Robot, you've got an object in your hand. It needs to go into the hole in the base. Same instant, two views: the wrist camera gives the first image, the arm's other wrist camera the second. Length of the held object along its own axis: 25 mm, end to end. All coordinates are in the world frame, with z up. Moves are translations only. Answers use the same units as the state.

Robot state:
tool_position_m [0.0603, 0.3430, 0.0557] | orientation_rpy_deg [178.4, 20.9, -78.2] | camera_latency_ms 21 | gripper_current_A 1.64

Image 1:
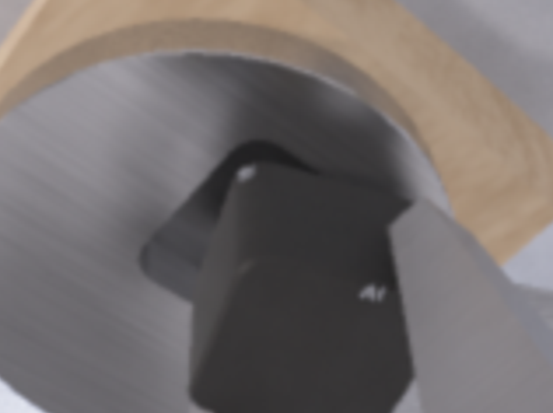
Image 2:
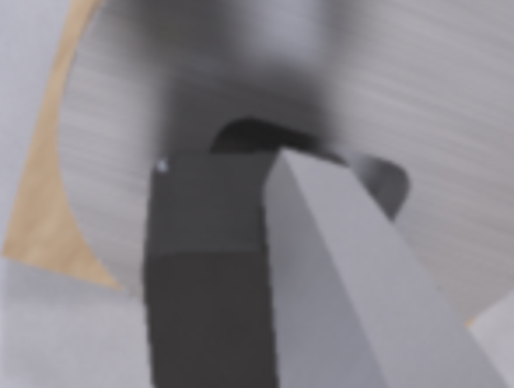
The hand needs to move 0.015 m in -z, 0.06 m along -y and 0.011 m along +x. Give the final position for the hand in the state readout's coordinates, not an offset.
[0.0713, 0.2830, 0.0407]
